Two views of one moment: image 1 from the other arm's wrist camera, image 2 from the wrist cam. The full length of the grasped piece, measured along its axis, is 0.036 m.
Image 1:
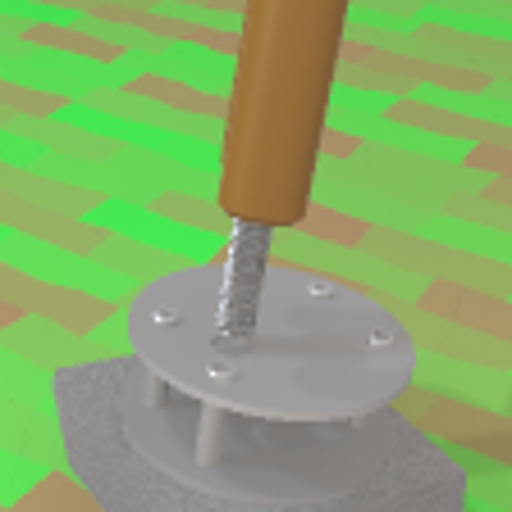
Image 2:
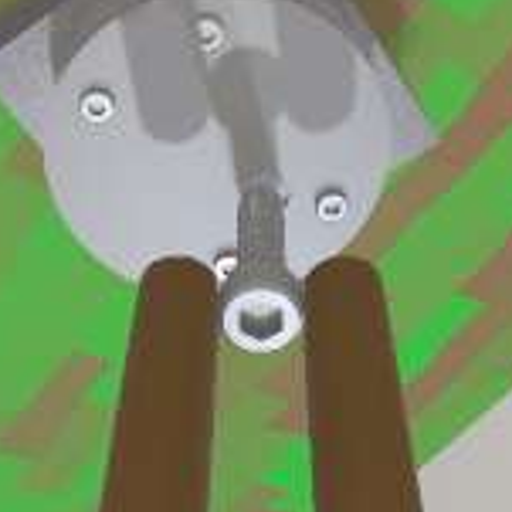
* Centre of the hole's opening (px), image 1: (232, 345)
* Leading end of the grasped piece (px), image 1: (234, 330)
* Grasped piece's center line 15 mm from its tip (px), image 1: (246, 262)
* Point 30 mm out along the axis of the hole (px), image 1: (254, 210)
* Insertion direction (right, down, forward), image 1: [-0.16, 0.84, 0.52]
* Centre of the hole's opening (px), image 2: (264, 195)
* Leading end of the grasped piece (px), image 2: (261, 204)
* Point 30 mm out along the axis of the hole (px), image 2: (280, 291)
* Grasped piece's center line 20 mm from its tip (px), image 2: (261, 264)
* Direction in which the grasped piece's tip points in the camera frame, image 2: [0.00, -0.55, 0.83]
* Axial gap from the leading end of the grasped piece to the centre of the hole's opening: 0.0029 m
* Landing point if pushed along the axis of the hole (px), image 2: (259, 196)
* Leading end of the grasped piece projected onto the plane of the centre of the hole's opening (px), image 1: (232, 343)
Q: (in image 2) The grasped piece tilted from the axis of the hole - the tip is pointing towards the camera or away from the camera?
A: Away
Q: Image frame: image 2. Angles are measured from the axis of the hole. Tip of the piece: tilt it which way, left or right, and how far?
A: 4° to the left
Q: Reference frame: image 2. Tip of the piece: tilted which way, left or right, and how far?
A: 4° to the right
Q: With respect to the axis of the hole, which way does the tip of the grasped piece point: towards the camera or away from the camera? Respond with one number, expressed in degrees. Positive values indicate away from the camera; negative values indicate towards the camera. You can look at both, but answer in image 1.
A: -5
